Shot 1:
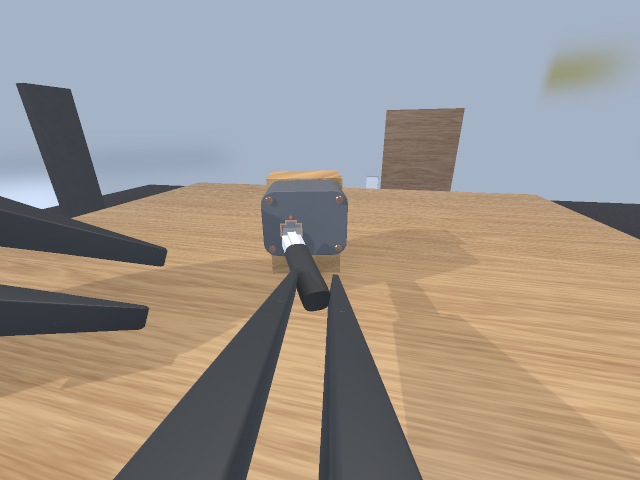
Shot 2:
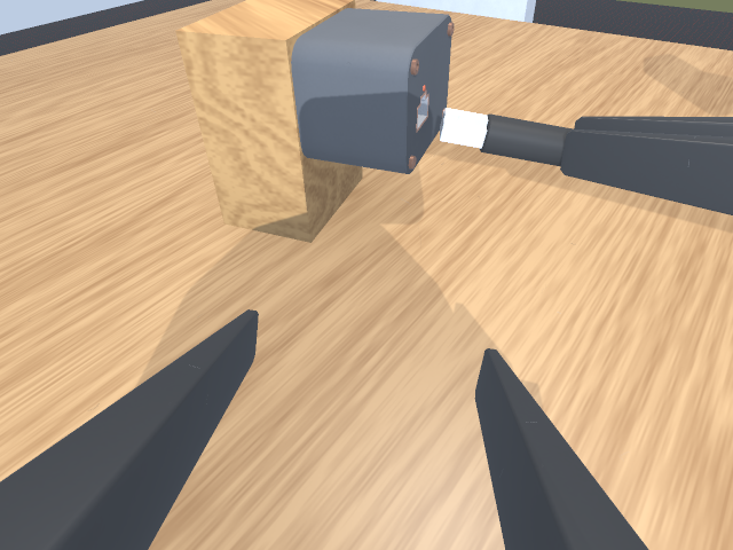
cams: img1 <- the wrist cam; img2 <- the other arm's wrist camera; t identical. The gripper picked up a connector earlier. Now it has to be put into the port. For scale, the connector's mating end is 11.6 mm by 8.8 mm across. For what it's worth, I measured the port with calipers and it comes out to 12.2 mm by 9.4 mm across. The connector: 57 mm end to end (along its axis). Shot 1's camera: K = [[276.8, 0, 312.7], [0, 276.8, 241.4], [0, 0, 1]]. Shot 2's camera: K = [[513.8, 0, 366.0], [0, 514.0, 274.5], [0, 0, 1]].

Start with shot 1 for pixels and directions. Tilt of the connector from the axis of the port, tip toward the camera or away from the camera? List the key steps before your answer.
Tip at (291, 239)
50 mm back along its center line: (313, 291)
If it were straight, that would be at (285, 279)
The difference has a component of 11.3 px away from the camera
At about 1.87 px/mm, that's 11.3 / 1.87 = 6.0 mm
Its tail end leans asin(6.0 / 50) = 7° that way, so its tip points toward the camera
Answer: Toward
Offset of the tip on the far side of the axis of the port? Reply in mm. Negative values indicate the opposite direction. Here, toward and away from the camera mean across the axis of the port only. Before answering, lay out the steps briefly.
Shot 1: tip at (291, 239), port at (291, 230)
Shot 2: tip at (441, 125), port at (422, 112)
Let g be the gap along the axis, d the offset away from shot 1's camera, and s the offset to the right in shot 1
s ≈ 0.7 mm
In shot 1 it looks 5.8 mm out along the axis: 0.34 g + 0.94 d - 0.01 s = 5.8
In shot 2 it looks 7.2 mm out along the axis: 0.97 g + 0.06 d + 0.25 s = 7.2
Solving: g = 7.0 mm, d = 3.6 mm
Answer: 3.6
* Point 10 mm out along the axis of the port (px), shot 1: (290, 235)
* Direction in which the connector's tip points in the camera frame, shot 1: [-0.28, -0.50, 0.82]
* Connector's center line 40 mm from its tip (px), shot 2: (553, 145)
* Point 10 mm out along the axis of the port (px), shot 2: (450, 116)
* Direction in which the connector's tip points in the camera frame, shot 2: [-0.98, -0.18, 0.01]
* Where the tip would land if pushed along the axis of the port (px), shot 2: (422, 122)
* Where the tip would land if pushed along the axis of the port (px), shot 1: (291, 235)
